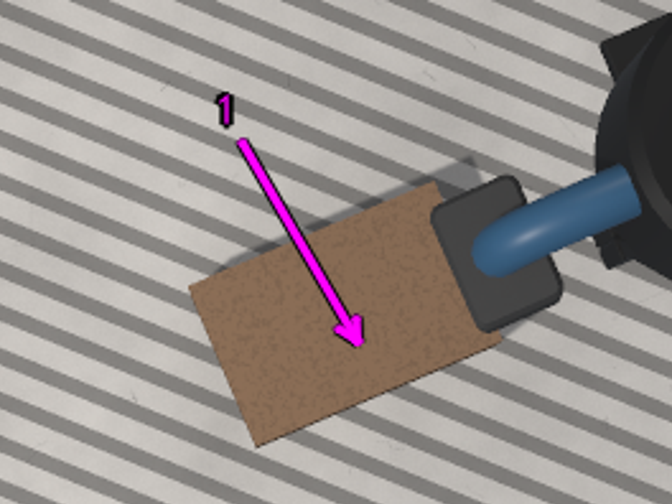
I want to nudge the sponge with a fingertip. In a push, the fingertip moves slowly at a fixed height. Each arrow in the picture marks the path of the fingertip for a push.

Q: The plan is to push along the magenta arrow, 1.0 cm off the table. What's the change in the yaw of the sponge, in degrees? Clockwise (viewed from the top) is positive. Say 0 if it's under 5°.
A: 0
